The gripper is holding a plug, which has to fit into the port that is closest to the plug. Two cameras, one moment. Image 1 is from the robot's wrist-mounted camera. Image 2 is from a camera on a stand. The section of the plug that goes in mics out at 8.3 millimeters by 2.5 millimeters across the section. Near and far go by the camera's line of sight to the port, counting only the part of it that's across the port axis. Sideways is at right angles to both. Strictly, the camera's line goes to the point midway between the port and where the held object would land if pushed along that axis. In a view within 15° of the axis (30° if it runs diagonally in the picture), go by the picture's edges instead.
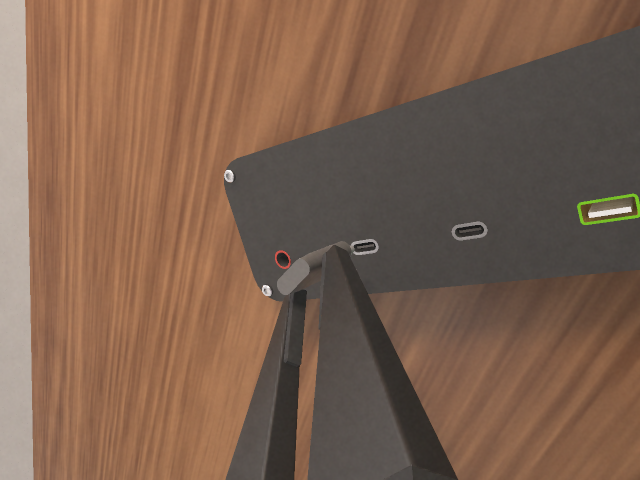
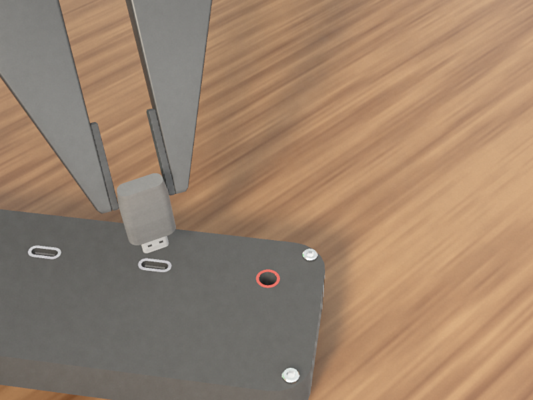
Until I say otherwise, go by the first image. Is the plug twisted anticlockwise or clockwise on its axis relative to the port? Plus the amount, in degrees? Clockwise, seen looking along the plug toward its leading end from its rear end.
30° anticlockwise

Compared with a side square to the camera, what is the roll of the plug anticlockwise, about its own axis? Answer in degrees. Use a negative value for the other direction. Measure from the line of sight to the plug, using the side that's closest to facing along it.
18

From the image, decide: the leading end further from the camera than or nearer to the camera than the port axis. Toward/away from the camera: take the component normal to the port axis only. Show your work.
The first image: leading end at (345, 254), port at (364, 247)
The second image: leading end at (156, 247), port at (154, 265)
Let g be the gap along the axis, d the offset away from the first image's camera, and s the offset downward in the first image
s ≈ -1.4 mm
In the first image it looks 6.3 mm out along the axis: 0.56 g + 0.83 d + 0.01 s = 6.3
In the second image it looks 1.1 mm across the axis (right is positive): 1.0 d - 0.03 s = 1.1
Solving: g = 9.7 mm, d = 1.1 mm
So: further

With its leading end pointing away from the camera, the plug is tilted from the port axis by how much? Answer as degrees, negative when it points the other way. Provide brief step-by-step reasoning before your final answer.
Leading end at (345, 254)
20 mm back along its center line: (312, 268)
If it were straight, that would be at (312, 276)
The difference has a component of 4.3 px nearer to the camera
At about 2.61 px/mm, that's 4.3 / 2.61 = 1.6 mm
Its rear end leans asin(1.6 / 20) = 5° that way, so its leading end points further from the camera
So: 5

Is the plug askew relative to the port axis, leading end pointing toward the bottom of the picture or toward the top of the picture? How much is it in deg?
5° down

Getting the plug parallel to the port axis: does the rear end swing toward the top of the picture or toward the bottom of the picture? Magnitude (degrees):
5° down
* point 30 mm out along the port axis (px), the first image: (316, 279)
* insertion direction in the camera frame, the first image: [0.53, -0.29, 0.79]
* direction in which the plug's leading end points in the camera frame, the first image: [0.53, -0.17, 0.83]
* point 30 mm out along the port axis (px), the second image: (146, 197)
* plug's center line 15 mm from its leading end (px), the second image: (148, 217)
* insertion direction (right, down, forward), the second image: [-0.01, 0.72, 0.70]
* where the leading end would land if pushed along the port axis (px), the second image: (158, 267)
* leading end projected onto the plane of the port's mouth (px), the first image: (360, 245)

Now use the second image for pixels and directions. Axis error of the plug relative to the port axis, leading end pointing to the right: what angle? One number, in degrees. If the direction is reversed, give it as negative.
5

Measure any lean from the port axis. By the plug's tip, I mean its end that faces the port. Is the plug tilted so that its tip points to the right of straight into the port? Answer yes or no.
yes

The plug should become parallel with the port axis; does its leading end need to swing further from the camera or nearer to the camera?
nearer

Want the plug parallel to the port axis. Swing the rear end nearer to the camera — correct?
no
